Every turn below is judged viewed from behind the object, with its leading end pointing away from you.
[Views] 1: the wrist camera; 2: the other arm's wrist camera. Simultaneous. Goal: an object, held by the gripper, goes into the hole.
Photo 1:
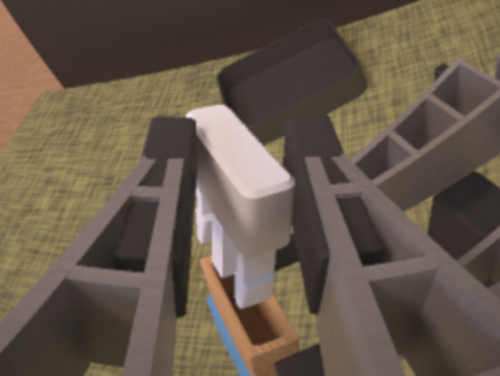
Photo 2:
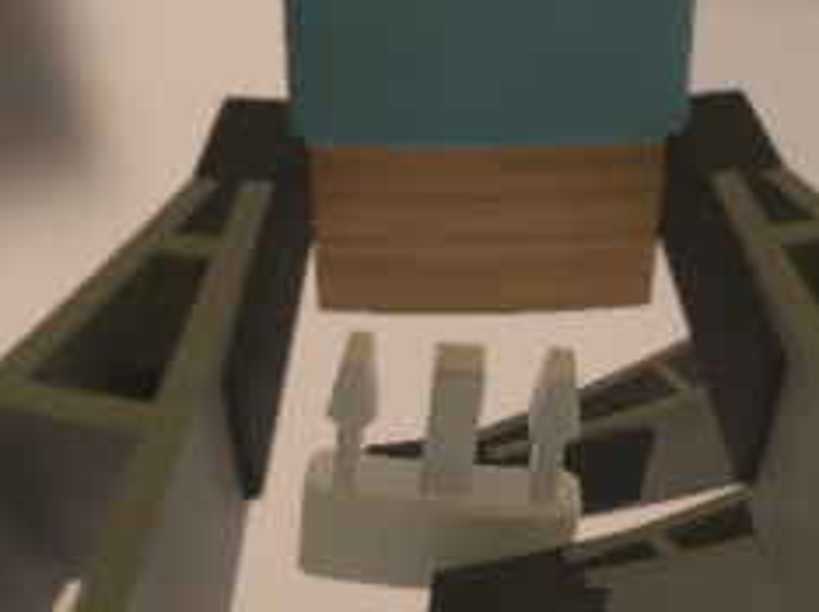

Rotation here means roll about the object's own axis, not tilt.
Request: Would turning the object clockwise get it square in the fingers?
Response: yes
